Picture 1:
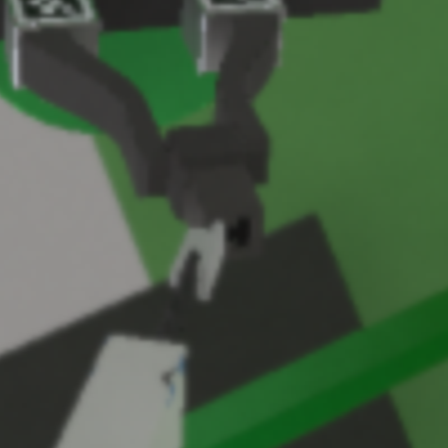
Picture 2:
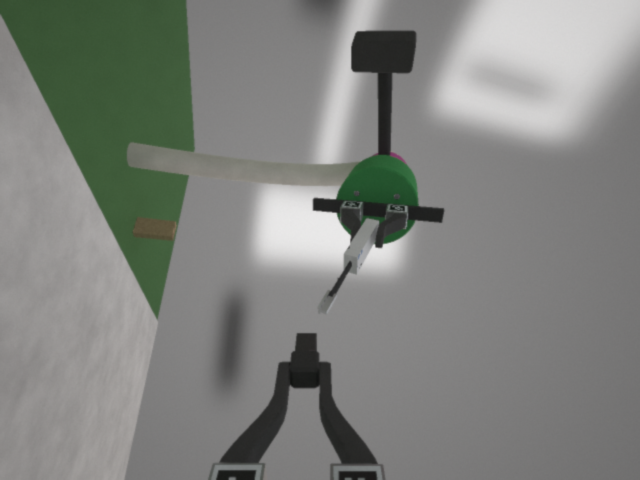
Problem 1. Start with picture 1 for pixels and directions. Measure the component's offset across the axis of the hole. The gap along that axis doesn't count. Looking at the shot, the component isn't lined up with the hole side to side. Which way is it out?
Left

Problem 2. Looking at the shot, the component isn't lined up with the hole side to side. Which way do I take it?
Right

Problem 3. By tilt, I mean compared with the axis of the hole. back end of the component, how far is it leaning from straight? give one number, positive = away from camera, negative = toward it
-19°

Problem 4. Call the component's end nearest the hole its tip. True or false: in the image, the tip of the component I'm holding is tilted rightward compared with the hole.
True

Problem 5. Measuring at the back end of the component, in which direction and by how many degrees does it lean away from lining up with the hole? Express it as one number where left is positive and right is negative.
+19°

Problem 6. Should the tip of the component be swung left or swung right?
It should be swung left.

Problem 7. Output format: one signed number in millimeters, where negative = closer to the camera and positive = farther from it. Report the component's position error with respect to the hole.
-11.5

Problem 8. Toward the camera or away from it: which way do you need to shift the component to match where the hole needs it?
Away
